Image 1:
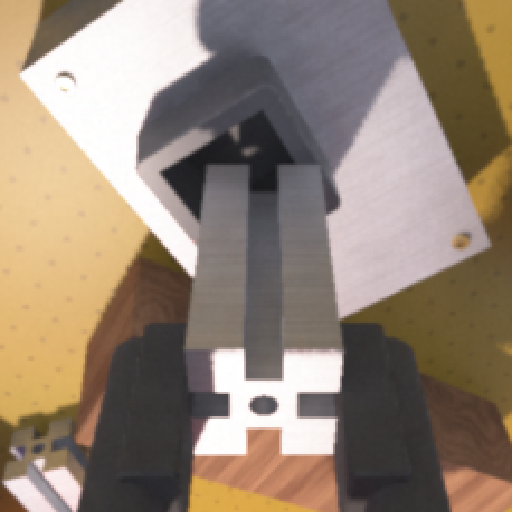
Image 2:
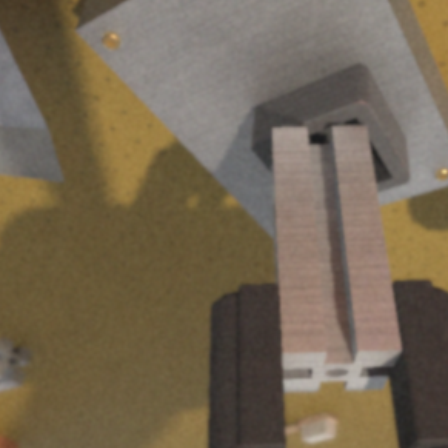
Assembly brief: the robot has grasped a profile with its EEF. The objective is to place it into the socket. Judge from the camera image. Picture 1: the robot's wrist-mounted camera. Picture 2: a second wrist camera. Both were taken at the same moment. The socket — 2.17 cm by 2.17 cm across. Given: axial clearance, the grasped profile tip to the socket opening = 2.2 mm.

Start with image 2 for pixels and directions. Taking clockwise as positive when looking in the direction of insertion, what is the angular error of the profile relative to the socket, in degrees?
30°
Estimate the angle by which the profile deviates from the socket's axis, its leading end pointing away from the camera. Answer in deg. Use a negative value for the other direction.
-3
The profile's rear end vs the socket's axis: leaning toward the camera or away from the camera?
away
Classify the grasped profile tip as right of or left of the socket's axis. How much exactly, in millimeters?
left, 3.6 mm
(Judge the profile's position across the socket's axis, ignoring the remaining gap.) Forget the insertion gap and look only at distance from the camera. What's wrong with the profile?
Too close to the camera.
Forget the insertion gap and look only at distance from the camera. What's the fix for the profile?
Move it away from the camera.
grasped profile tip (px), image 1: x=263, y=214
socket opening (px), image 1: x=241, y=187
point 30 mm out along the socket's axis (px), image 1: x=253, y=289
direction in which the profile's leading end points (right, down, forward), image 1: [0.00, -0.69, 0.73]
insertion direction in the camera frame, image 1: [-0.09, -0.72, 0.69]
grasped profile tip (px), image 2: x=316, y=157
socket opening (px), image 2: x=332, y=164
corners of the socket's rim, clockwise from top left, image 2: x=268, y=150, x=356, y=117, x=393, y=178, x=311, y=203
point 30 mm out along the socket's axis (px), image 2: x=332, y=273
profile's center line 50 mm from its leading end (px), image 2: x=336, y=369
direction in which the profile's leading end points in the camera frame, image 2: [-0.03, -0.86, 0.52]
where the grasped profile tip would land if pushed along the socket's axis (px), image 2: x=316, y=150
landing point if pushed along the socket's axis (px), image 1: x=262, y=207
